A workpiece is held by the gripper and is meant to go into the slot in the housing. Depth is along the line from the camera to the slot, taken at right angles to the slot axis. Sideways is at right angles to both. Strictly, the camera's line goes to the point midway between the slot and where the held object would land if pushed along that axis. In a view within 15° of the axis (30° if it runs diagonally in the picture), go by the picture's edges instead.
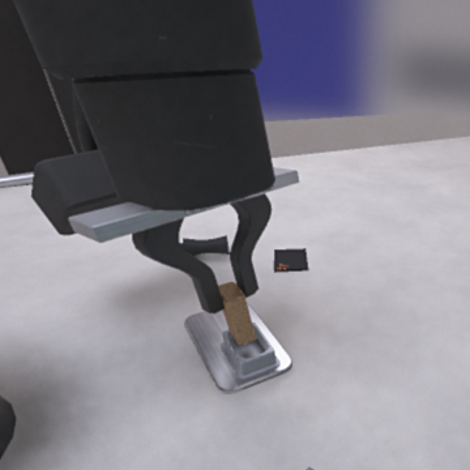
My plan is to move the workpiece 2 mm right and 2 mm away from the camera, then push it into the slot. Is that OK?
No. That move goes the wrong way. Tilt the workpiece's upper end 5 degrees right and 6 degrees towards the camera, pivoting on its leading end. Roll it 3 degrees counterclockwise, as seen from its upper end. Shift the workpiece 2 mm right and 2 mm towards the camera. Then push it straight in.
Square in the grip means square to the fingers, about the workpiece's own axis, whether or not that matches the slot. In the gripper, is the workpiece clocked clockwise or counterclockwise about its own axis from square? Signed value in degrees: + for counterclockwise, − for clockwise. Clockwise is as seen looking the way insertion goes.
-20
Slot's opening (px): (247, 340)
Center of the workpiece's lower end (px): (242, 334)
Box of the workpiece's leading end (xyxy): [229, 324, 255, 345]
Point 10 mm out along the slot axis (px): (245, 325)
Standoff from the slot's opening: 3 mm
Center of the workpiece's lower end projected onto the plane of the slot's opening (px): (243, 338)
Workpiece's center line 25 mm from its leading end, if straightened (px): (234, 292)
